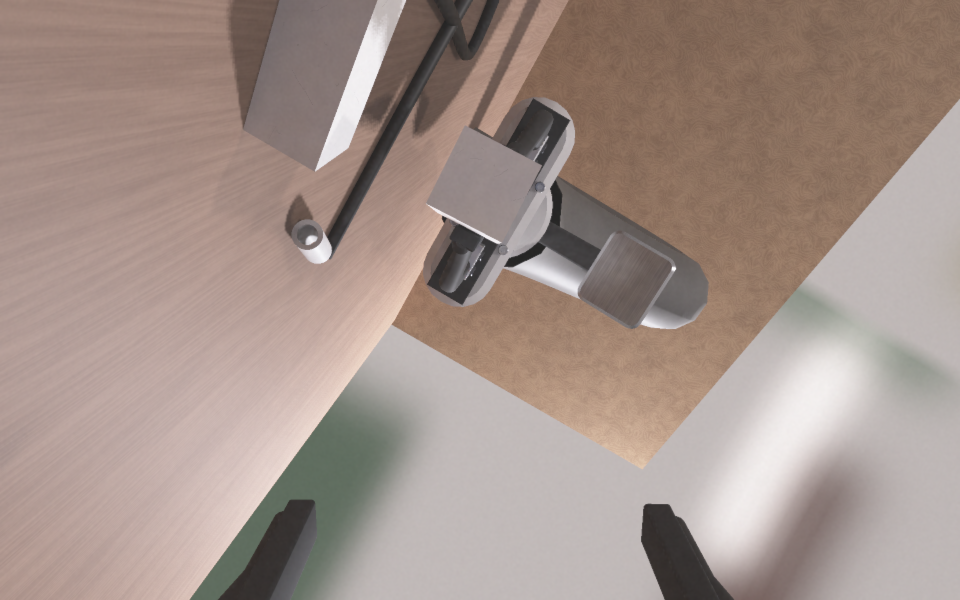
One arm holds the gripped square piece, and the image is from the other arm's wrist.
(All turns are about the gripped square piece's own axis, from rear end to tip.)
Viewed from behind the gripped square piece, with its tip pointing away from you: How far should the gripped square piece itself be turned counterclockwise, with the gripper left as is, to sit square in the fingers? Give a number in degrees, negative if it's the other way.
3

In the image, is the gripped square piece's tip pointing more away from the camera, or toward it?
Toward

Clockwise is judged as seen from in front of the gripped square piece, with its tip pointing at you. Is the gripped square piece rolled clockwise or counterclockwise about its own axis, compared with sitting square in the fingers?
Counterclockwise

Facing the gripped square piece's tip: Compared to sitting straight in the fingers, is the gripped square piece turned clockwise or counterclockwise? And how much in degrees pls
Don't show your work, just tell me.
3° counterclockwise
